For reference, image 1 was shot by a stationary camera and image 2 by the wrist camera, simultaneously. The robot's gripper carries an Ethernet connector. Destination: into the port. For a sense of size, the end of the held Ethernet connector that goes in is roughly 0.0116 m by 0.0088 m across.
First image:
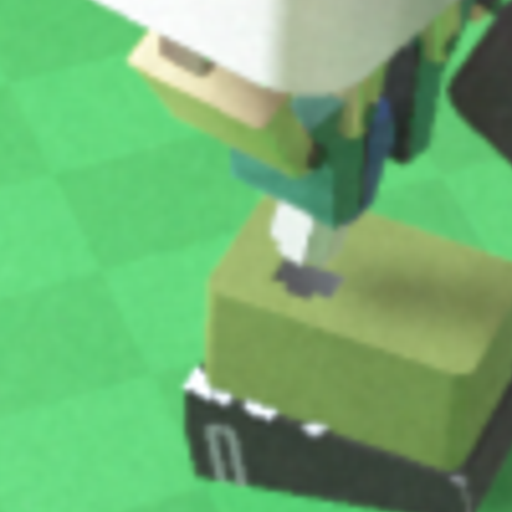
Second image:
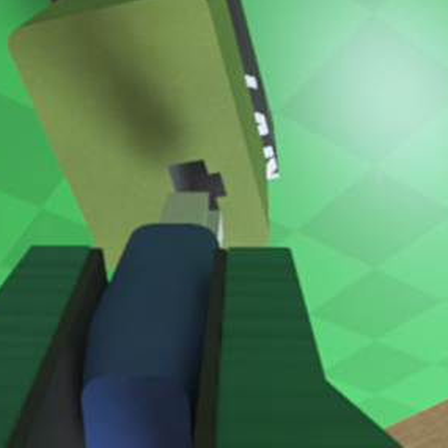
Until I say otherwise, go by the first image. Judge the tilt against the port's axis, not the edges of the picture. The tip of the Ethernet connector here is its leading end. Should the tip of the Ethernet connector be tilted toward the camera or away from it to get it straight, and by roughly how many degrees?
Toward the camera, 5.5°

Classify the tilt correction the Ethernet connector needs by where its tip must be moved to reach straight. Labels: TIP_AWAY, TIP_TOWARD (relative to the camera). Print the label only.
TIP_TOWARD

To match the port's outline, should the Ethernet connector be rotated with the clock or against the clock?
against

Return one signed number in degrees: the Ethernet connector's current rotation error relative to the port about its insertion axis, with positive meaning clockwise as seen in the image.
12.1

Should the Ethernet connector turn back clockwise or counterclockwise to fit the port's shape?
counterclockwise

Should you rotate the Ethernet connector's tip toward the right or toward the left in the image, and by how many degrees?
Toward the right, 8.3°

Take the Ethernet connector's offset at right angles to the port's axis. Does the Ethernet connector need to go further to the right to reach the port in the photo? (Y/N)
Y

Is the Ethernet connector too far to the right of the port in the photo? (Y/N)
N

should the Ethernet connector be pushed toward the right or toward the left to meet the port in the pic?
toward the right
